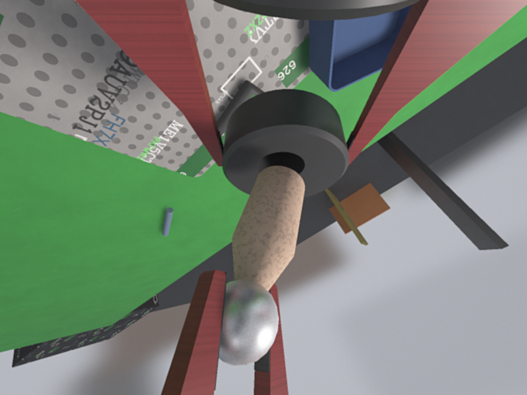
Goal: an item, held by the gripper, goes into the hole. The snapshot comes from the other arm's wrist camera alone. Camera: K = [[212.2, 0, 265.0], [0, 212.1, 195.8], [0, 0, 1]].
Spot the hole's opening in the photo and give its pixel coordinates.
[281, 167]

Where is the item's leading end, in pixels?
[280, 185]

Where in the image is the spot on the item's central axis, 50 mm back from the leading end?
[254, 276]

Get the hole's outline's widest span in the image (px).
48 px

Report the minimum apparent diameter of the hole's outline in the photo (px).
28 px

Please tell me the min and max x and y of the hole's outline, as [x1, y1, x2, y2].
[257, 151, 305, 179]

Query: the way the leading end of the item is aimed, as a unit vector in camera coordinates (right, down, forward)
[0.23, -0.68, 0.70]

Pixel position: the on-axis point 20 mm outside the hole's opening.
[282, 199]

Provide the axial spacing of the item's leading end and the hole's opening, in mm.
13.7 mm

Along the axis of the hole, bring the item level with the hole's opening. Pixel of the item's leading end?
[279, 163]

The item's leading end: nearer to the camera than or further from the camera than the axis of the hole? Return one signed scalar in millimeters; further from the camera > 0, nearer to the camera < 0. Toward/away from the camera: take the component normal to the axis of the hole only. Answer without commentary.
-3.1

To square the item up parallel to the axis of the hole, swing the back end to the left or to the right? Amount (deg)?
Right, 12°

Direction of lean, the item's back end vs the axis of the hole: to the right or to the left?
Left

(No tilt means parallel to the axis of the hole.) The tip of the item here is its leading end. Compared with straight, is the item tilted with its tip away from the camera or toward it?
It's tilted with its tip away from the camera.

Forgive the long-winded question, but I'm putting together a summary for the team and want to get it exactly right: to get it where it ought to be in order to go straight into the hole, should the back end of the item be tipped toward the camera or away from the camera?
Away
